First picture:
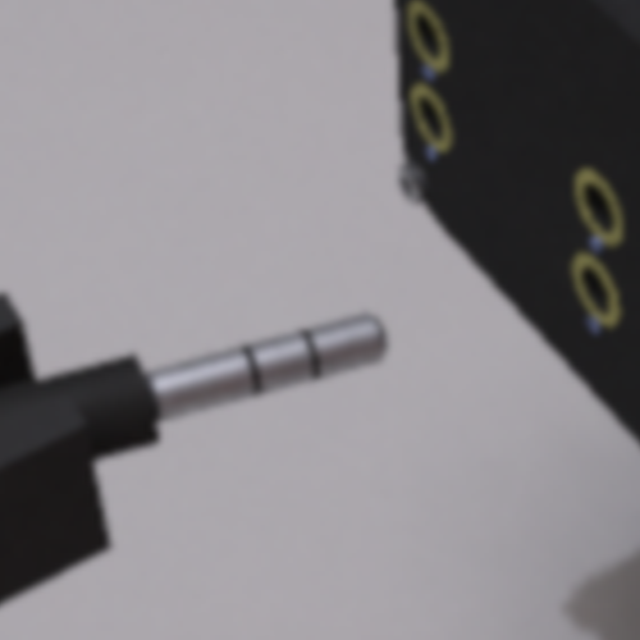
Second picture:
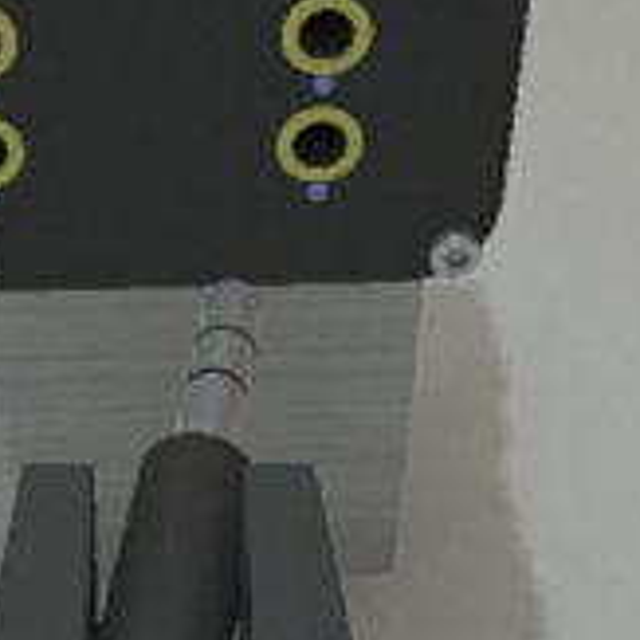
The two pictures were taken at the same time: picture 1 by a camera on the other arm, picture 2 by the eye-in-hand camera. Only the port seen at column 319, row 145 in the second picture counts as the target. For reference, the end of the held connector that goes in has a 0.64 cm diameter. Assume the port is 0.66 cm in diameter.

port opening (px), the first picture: [596, 290]
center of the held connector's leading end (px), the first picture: [381, 335]
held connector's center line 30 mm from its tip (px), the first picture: [145, 398]
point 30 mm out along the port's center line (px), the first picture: [387, 389]
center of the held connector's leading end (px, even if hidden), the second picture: [235, 301]
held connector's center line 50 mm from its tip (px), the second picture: [167, 630]
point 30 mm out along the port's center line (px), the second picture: [351, 299]
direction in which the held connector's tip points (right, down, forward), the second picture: [0.14, -0.58, 0.80]
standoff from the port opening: 24 mm
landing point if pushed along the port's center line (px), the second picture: [220, 177]
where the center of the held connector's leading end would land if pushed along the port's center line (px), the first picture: [545, 259]

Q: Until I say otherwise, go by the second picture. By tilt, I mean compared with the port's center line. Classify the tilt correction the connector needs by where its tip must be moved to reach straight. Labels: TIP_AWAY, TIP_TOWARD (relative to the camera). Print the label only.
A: TIP_TOWARD

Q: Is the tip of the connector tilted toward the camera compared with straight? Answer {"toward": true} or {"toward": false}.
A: {"toward": false}

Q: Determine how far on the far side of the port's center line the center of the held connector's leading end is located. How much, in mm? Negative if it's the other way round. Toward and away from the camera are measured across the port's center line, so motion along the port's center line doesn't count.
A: 2

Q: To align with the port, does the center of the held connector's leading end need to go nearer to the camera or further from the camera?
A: nearer

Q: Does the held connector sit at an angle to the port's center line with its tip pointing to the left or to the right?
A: right
